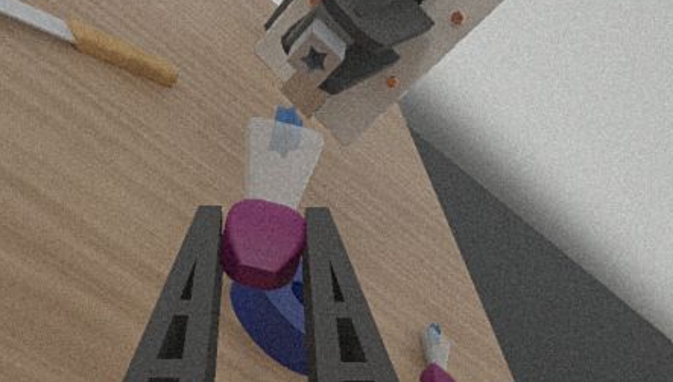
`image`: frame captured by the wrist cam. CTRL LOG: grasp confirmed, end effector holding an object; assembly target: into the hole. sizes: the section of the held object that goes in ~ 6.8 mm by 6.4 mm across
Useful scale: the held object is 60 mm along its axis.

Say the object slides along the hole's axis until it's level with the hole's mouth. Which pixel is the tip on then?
[301, 73]
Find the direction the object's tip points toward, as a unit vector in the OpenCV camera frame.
[0.13, -0.61, 0.78]
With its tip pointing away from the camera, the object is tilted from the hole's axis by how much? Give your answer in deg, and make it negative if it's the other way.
-1
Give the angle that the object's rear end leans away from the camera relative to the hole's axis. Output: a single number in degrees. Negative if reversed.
1
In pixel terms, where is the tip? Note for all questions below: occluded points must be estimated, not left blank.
[288, 115]
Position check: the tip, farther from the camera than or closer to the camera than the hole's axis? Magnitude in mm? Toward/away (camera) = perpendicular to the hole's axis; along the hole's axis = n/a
4 mm farther
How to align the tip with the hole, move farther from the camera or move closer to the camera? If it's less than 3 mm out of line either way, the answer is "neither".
closer
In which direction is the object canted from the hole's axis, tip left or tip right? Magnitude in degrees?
3 degrees left
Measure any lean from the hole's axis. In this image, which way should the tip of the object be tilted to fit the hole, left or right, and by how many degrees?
Right, 3 degrees
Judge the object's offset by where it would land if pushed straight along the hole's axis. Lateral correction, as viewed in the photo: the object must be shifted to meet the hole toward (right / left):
Right
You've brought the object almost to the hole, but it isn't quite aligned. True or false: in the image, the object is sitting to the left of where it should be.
True
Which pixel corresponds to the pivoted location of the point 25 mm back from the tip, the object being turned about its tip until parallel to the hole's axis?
[272, 164]
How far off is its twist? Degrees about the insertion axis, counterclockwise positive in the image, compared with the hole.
+28
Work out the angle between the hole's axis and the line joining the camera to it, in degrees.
19
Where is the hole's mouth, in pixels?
[314, 60]
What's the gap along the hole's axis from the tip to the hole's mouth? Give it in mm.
27 mm
